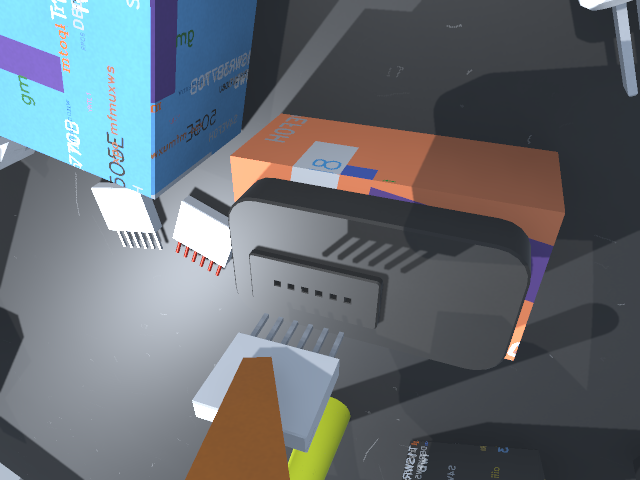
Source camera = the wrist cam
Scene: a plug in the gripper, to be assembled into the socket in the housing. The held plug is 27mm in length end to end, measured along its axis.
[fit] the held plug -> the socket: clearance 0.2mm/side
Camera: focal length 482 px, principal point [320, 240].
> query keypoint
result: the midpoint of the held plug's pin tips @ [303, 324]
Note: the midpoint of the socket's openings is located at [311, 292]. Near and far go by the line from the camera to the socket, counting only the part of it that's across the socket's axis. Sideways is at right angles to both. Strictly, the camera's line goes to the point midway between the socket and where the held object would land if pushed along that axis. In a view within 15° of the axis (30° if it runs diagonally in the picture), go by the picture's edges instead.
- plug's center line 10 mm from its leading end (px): [285, 357]
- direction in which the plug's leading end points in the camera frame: [0.33, -0.53, 0.78]
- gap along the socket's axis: 9.8 mm
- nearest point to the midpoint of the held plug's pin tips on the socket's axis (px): [296, 319]
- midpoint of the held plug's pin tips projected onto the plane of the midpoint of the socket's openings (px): [318, 296]
